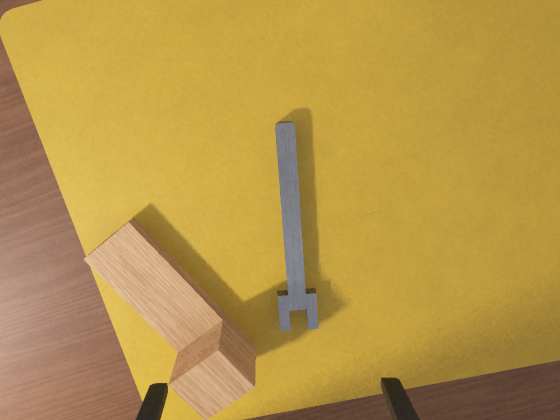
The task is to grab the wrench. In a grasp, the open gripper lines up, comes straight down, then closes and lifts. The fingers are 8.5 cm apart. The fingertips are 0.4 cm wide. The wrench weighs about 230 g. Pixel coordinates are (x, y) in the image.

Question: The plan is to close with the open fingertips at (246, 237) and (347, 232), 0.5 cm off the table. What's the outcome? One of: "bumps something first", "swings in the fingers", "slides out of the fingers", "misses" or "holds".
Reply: holds
